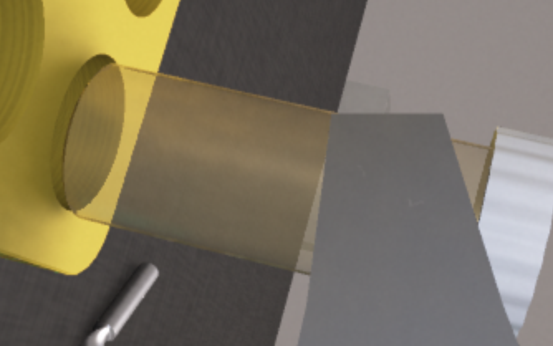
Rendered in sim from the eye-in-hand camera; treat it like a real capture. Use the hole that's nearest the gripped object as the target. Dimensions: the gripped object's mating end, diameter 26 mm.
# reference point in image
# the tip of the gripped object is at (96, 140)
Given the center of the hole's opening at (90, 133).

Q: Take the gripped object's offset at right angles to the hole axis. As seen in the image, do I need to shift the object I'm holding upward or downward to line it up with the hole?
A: upward
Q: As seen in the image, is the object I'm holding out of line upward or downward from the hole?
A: downward
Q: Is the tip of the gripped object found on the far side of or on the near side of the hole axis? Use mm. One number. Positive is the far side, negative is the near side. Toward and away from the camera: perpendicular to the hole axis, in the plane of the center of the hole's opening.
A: -2.7
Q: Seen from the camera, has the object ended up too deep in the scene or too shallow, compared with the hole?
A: Too shallow
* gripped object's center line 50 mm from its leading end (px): (393, 210)
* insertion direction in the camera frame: [-0.96, -0.23, 0.13]
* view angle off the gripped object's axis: 67°
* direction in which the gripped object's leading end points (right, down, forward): [-0.97, -0.23, 0.12]
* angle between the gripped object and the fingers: 75°
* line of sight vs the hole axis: 66°
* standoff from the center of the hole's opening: 2.4 mm
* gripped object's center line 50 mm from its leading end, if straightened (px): (393, 211)
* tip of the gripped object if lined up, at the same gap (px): (104, 136)
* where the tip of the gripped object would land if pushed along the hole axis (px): (82, 137)
